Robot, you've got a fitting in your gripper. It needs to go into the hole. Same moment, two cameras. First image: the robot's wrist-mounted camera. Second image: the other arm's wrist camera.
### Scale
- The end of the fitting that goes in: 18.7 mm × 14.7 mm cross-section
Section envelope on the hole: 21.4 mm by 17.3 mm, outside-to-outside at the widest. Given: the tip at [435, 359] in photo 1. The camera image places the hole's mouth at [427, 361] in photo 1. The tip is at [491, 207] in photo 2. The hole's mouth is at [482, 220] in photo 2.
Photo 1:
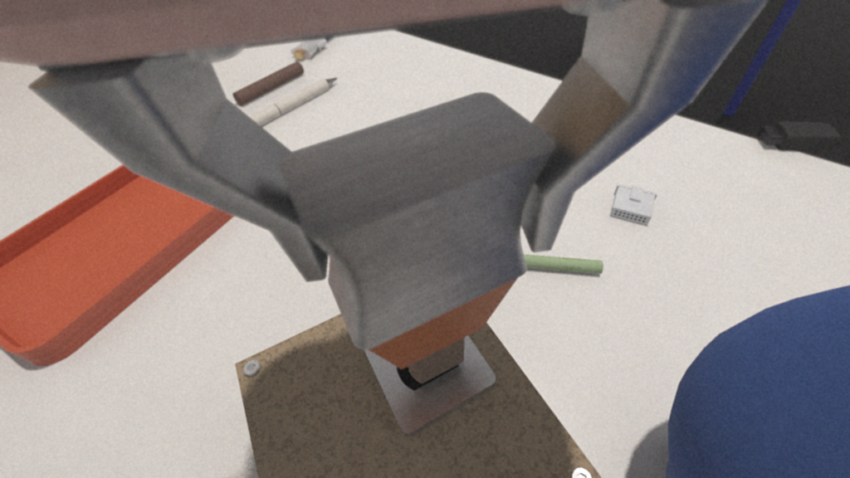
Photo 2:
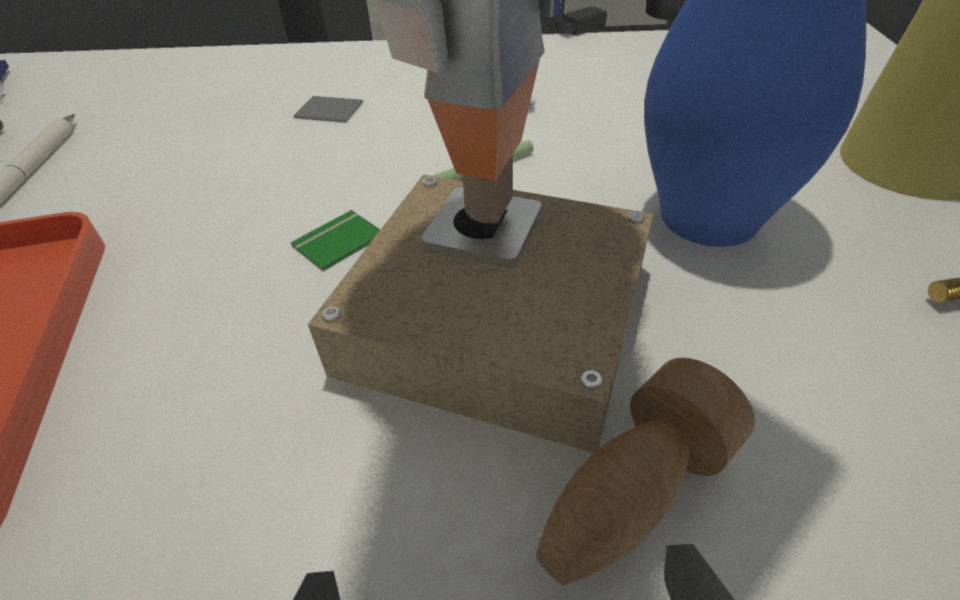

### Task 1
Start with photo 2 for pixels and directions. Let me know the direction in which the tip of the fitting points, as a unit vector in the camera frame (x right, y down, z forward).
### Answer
[0.03, 0.71, 0.70]
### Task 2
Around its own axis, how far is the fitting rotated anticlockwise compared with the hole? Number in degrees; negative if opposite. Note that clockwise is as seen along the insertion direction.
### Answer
-1.3
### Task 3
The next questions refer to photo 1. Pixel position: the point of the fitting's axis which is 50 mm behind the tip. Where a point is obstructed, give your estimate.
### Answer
[426, 266]
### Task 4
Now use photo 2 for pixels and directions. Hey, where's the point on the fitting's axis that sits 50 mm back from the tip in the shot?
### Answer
[487, 65]
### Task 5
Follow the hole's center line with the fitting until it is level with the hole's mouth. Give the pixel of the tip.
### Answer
[491, 218]
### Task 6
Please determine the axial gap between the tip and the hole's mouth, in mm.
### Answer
4.6 mm
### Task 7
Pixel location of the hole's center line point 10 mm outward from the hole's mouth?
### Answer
[482, 196]
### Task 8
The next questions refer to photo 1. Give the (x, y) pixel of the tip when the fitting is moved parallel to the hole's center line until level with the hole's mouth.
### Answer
[435, 365]
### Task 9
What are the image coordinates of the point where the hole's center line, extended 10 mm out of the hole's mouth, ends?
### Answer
[425, 348]
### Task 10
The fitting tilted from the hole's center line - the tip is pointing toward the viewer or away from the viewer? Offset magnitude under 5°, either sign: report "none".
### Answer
none
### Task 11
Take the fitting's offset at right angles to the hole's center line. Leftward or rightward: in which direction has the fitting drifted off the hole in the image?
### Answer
Rightward
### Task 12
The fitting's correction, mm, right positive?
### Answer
-2.7 mm
